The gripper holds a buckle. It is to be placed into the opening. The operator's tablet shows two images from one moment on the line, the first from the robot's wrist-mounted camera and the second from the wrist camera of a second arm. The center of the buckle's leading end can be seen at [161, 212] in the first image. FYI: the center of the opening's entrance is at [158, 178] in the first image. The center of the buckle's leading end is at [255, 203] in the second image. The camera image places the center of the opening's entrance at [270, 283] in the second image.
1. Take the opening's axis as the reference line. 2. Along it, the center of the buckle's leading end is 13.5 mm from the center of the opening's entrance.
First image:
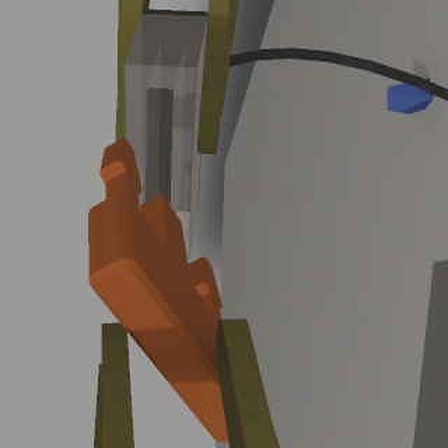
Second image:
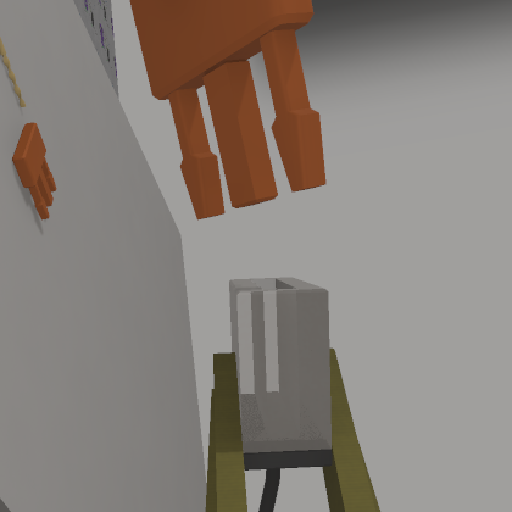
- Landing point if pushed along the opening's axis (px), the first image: [169, 174]
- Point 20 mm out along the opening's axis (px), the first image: [144, 236]

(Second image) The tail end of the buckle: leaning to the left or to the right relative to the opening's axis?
Left

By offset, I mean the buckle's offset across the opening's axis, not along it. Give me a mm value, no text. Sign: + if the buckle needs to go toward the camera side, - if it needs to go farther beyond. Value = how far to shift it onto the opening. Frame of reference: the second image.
-1.2

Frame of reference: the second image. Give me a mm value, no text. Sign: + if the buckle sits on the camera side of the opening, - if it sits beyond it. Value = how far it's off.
1.2
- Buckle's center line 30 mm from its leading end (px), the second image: [214, 20]
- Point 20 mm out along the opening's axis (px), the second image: [266, 164]

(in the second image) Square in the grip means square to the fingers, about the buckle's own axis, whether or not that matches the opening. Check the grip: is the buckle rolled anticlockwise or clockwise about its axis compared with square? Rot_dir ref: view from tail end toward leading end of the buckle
Anticlockwise
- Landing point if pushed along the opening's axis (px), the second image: [258, 284]

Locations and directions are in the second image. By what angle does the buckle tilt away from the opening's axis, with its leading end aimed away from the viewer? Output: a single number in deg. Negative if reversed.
1

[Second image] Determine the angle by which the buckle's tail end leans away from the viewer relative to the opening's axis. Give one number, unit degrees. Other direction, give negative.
-1
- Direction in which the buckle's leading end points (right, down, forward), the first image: [-0.03, -0.68, 0.73]

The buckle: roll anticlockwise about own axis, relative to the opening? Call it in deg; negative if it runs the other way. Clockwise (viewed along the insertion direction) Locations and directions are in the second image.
31
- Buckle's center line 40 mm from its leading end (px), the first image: [178, 356]
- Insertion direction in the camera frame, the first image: [0.16, -0.68, 0.72]
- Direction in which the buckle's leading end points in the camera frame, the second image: [0.22, 0.96, 0.17]

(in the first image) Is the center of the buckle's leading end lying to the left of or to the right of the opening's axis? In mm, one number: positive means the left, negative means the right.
-1.9

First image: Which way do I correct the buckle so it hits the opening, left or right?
left

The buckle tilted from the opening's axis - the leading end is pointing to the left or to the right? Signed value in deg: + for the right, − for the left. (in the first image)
-11

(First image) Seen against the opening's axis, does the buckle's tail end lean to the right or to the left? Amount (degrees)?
Right, 11°

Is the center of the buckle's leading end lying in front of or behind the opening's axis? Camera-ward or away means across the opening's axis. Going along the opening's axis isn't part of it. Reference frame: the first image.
In front

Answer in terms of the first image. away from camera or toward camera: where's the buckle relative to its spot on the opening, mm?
toward camera, 1.5 mm
